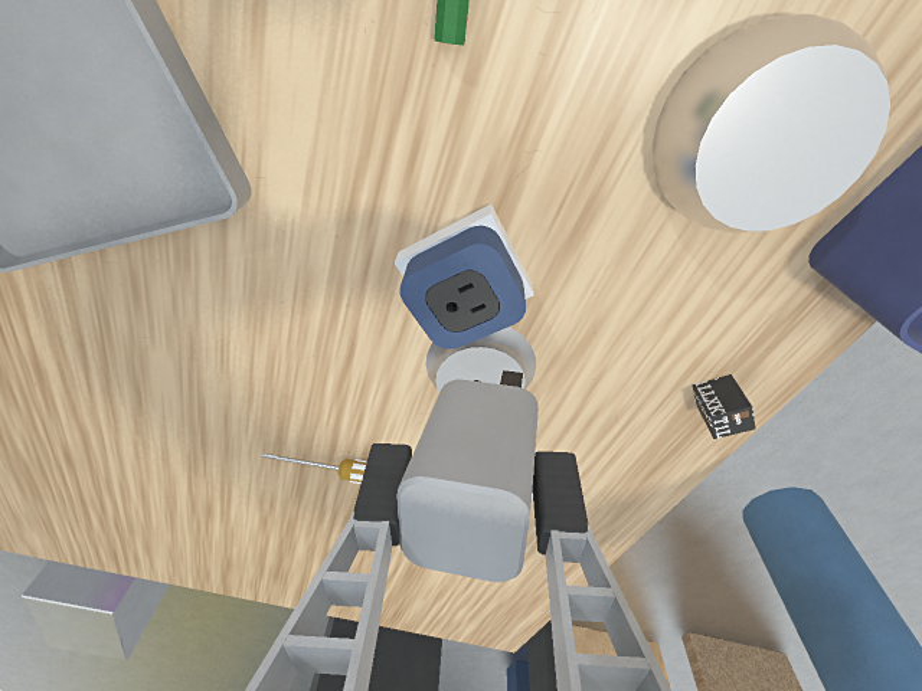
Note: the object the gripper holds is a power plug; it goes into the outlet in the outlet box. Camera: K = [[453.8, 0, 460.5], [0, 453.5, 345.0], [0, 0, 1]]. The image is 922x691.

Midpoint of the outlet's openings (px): (462, 302)
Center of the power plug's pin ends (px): (495, 388)
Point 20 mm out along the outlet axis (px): (460, 326)
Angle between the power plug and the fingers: 12°
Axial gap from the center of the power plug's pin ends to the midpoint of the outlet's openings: 79.1 mm
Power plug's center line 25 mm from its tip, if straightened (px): (496, 448)
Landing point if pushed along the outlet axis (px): (493, 272)
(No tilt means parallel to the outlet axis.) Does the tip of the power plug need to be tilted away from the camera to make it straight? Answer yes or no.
no
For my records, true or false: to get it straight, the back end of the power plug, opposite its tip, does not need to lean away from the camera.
False
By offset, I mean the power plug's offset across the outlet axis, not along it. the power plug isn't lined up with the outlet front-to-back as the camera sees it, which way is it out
forward, toward the camera
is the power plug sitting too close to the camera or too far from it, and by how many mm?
too close to the camera, 17.0 mm
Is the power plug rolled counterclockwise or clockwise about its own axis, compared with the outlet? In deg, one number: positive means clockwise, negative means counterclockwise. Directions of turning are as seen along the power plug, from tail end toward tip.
30
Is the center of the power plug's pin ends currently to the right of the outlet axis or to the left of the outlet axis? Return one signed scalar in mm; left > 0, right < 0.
-14.0
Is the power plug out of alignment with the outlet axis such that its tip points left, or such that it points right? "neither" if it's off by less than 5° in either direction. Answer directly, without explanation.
Right
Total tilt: 12°
